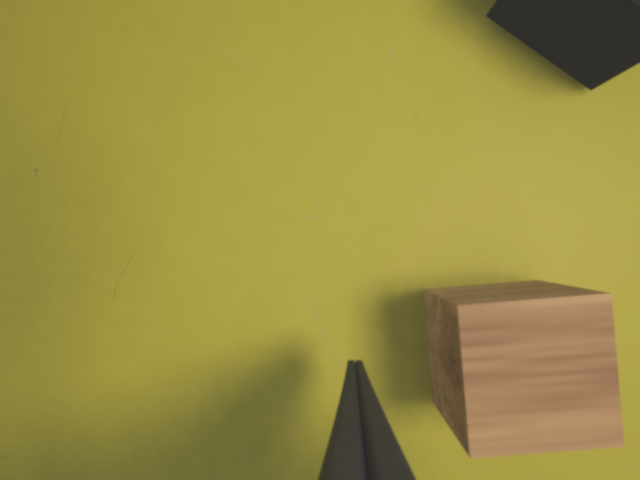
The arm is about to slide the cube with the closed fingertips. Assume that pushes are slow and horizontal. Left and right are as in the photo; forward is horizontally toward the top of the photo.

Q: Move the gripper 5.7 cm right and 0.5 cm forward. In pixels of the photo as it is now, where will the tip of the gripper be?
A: (522, 362)

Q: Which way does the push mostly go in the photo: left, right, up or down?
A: right

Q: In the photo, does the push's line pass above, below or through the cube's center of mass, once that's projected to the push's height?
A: Through it

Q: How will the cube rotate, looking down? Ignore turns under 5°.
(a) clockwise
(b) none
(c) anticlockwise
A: b
